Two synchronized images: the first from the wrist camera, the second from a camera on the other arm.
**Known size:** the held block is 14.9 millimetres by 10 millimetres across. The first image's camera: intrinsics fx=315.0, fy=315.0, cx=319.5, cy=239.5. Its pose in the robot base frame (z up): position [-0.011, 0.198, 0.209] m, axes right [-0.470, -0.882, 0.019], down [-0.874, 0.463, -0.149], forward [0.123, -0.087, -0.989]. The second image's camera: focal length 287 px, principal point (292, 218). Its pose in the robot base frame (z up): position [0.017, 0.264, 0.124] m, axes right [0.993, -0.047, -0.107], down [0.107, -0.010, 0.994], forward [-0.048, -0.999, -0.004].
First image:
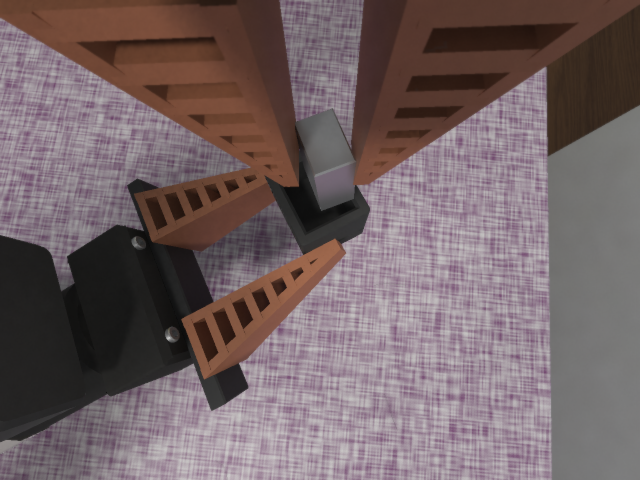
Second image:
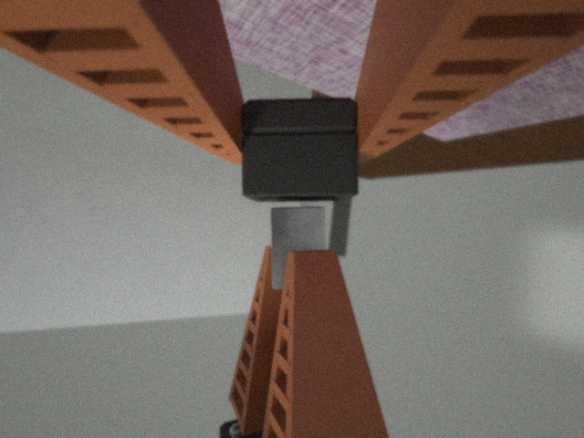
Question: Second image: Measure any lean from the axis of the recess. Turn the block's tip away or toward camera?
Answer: toward
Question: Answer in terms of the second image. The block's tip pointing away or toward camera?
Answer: away
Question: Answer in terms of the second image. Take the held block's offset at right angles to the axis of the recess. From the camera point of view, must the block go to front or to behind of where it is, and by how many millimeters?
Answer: To front, 3.9 mm
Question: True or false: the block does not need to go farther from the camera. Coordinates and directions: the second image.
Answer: True
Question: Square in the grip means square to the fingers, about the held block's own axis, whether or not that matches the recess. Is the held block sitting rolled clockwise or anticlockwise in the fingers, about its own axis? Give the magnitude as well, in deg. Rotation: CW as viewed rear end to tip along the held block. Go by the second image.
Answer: 19° anticlockwise
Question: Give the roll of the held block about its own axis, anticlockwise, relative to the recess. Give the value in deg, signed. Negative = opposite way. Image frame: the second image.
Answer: -7
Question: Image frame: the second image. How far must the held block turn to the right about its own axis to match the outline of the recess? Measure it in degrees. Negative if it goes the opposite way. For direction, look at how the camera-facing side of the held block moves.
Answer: -7
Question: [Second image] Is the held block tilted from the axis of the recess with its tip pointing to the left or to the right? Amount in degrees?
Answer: 1° left
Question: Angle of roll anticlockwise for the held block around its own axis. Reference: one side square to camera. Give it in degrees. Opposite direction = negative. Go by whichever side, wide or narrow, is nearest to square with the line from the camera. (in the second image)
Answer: -6
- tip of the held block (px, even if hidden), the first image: (328, 183)
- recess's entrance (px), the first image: (315, 189)
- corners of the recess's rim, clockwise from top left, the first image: (275, 172), (323, 149), (356, 206), (306, 231)
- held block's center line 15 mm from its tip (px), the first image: (325, 157)
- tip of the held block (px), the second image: (296, 208)
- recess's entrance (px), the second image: (300, 198)
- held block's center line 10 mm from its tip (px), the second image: (297, 242)
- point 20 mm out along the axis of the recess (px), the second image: (301, 270)
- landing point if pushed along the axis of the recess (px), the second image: (296, 200)
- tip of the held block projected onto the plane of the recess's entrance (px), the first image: (328, 186)
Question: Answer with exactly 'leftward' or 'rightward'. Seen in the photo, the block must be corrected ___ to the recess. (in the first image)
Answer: leftward
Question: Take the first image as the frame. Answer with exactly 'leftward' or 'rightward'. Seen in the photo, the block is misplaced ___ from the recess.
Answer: rightward
